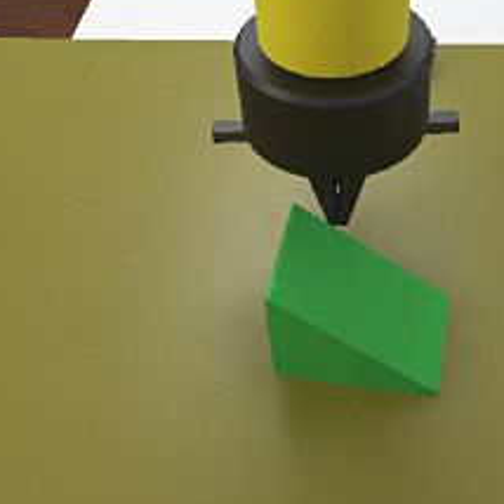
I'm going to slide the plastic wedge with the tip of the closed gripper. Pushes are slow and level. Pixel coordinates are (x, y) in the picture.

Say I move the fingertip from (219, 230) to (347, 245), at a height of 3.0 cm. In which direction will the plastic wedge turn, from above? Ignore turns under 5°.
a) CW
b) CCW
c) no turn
a
